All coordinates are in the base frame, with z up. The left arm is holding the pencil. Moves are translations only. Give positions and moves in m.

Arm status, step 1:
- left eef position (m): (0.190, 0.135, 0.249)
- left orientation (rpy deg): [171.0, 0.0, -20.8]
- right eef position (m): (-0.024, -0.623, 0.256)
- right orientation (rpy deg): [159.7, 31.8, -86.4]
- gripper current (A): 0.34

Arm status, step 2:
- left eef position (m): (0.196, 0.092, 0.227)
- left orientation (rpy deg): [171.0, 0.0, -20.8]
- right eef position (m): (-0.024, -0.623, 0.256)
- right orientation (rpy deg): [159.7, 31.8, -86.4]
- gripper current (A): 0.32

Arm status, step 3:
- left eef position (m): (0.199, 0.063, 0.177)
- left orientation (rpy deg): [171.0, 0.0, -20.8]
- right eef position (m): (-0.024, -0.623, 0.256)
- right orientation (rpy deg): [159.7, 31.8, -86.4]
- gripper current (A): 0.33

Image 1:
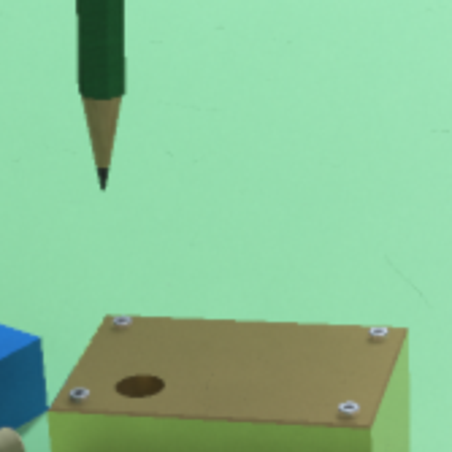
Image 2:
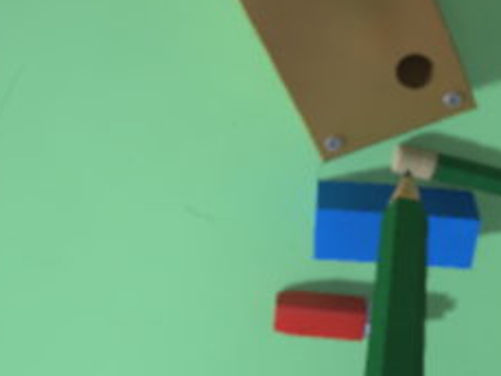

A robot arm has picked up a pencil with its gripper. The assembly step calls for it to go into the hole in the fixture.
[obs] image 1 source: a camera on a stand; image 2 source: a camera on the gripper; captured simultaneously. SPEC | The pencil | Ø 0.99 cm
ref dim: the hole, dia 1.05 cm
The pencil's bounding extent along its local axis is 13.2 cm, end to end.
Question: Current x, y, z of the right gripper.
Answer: (-0.024, -0.623, 0.256)
